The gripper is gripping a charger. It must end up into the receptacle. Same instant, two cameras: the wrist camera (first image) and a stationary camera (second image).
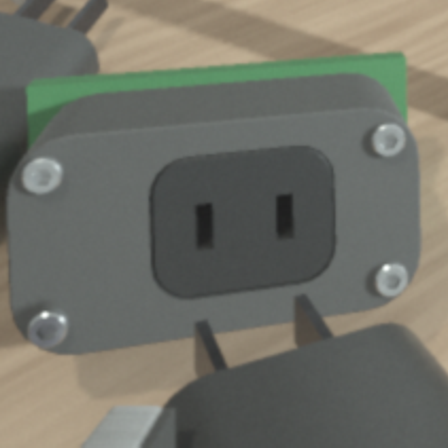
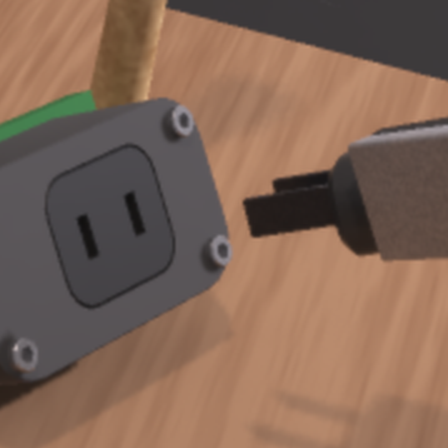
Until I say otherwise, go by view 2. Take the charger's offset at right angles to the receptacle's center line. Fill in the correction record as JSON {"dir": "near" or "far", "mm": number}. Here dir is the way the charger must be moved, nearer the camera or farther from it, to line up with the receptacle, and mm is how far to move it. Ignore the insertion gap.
{"dir": "near", "mm": 1.0}

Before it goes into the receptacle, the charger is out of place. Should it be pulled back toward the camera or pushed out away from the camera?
Pulled back

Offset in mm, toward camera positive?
-1.0 mm

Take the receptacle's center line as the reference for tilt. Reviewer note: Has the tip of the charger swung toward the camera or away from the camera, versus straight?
The tip has swung 15° toward the camera.

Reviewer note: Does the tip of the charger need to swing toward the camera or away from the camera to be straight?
The tip needs to swing 15° away from the camera.

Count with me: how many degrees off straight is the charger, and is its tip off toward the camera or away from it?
15 degrees, toward the camera.

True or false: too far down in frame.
True
